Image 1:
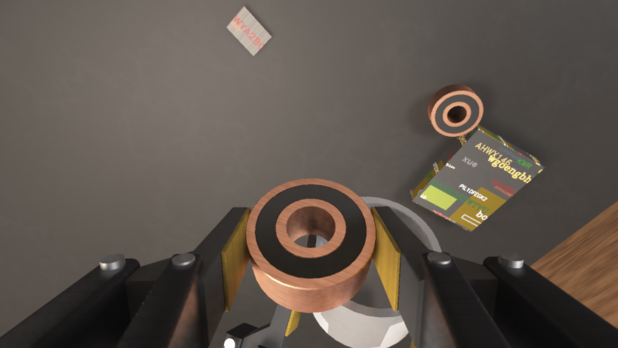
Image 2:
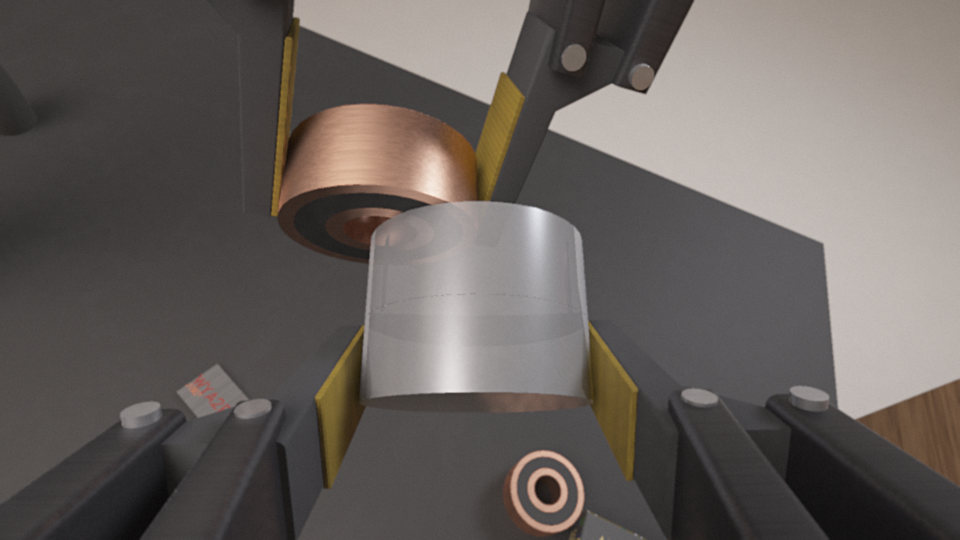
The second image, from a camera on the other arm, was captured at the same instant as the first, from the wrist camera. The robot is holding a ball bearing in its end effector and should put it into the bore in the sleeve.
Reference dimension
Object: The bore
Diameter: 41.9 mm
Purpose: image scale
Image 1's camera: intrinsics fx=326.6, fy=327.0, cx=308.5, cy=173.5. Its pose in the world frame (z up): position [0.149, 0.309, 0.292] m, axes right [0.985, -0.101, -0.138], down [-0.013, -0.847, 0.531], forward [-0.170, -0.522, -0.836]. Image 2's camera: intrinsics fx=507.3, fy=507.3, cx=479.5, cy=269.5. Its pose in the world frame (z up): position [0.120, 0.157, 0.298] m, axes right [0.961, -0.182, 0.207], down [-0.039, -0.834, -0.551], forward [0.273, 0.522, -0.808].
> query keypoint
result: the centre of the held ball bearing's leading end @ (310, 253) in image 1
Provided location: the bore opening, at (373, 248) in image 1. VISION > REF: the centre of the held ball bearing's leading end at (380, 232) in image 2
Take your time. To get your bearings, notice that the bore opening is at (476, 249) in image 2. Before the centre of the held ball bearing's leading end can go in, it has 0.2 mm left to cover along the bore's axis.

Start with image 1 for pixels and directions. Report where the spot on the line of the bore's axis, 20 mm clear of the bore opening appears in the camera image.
(382, 215)

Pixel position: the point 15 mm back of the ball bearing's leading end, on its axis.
(310, 229)

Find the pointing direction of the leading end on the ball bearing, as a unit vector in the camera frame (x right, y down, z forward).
[0.01, 0.68, 0.73]

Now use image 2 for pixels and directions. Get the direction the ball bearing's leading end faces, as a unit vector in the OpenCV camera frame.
[0.00, 0.94, -0.34]

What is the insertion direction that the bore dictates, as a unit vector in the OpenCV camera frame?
[0.00, 0.94, -0.34]

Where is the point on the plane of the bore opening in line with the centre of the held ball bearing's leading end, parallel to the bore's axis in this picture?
(380, 232)

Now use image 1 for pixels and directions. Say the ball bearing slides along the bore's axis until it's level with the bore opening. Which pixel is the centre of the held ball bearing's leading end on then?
(310, 253)

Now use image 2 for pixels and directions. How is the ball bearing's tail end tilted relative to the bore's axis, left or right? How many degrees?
0.0°

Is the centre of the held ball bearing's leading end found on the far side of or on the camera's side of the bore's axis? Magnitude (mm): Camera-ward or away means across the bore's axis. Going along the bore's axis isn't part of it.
camera's side, 7.4 mm

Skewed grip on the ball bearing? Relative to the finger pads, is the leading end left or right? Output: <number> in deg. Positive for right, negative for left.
0.0
